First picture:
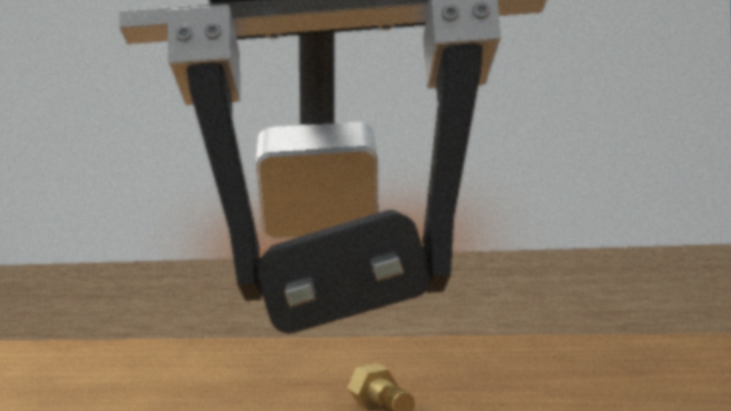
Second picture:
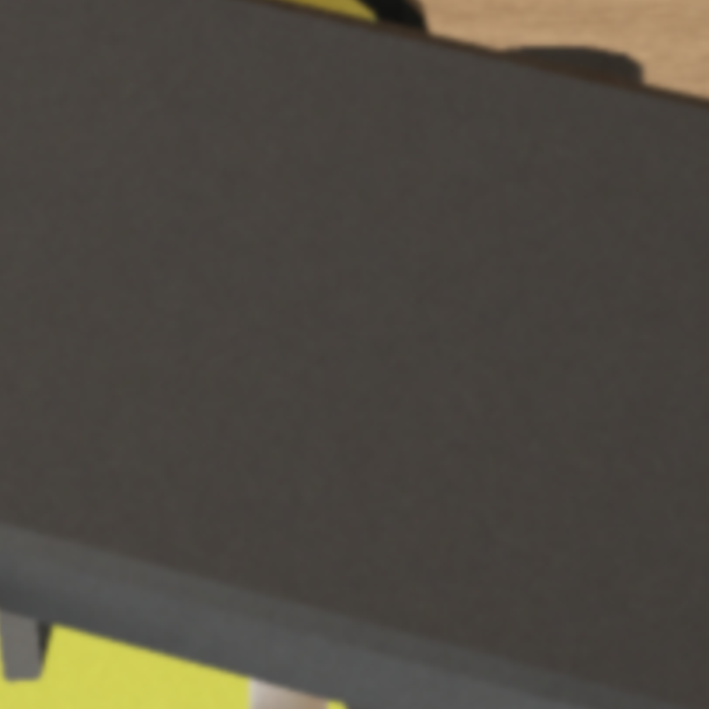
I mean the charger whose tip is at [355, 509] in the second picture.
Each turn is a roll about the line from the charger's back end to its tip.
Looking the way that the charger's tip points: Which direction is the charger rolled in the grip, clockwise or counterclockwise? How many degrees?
clockwise, 14 degrees
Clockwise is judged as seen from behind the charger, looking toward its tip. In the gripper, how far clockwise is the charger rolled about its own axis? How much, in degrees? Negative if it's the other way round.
14
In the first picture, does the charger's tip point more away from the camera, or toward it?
toward
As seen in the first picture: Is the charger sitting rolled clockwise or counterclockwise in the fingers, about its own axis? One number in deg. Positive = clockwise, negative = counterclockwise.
-14
